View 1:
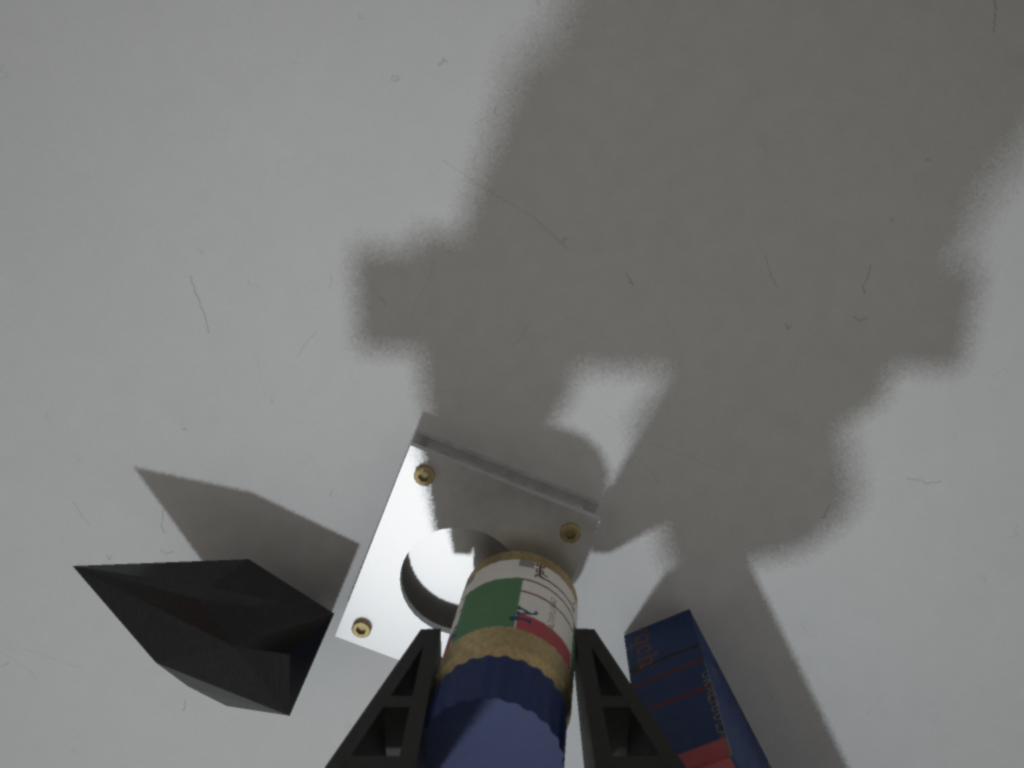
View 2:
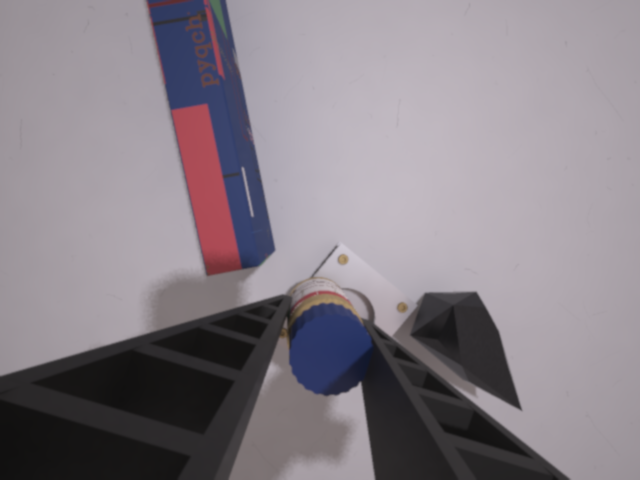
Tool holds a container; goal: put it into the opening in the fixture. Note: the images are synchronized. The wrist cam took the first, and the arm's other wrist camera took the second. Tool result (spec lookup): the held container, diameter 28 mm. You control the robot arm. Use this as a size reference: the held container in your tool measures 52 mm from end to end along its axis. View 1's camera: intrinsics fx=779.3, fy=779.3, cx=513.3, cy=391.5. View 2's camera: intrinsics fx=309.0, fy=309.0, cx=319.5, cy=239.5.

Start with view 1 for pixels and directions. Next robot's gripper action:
Tilt the container's back end 4° right, pivoting on its leading end. Move the container 15.2 mm left and 1.1 mm to the near side. Then slide it straight in.
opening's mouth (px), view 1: (460, 582)
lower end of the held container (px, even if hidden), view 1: (520, 597)
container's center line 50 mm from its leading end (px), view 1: (493, 748)
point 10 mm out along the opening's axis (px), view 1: (455, 606)
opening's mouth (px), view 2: (344, 318)
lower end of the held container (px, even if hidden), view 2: (316, 304)
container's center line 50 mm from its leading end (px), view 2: (330, 351)
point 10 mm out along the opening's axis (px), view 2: (346, 326)
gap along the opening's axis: 0.9 mm
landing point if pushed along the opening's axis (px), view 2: (316, 304)
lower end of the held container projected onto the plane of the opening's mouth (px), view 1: (521, 595)
